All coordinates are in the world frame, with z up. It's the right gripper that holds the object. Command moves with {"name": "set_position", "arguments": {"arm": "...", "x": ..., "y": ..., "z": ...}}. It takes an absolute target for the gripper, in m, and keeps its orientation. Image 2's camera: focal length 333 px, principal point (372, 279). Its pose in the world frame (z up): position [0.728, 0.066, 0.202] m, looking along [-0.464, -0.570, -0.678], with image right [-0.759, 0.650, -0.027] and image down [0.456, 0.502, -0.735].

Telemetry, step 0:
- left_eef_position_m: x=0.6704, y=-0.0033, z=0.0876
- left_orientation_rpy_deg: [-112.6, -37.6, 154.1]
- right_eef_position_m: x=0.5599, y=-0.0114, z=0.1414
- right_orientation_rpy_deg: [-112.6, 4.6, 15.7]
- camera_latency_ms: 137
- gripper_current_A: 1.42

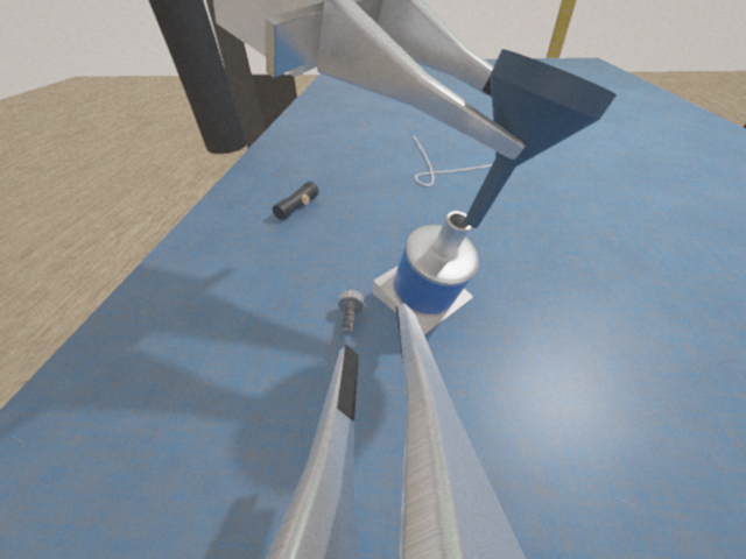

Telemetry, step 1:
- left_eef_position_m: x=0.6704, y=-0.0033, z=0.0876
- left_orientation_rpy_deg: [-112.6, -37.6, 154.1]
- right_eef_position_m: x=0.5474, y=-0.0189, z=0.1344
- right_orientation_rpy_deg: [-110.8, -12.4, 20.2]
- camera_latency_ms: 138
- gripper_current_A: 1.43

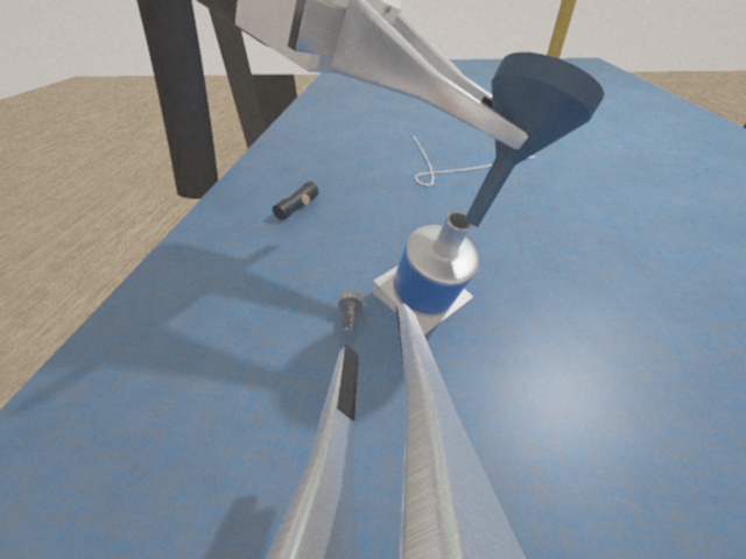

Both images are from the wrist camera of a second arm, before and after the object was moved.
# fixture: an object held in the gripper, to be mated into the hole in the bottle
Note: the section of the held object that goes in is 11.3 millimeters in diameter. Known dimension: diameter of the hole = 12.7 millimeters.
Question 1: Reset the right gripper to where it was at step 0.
{"name": "set_position", "arguments": {"arm": "right", "x": 0.5599, "y": -0.0114, "z": 0.1414}}
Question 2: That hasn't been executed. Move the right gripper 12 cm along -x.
{"name": "set_position", "arguments": {"arm": "right", "x": 0.4274, "y": -0.0189, "z": 0.1344}}
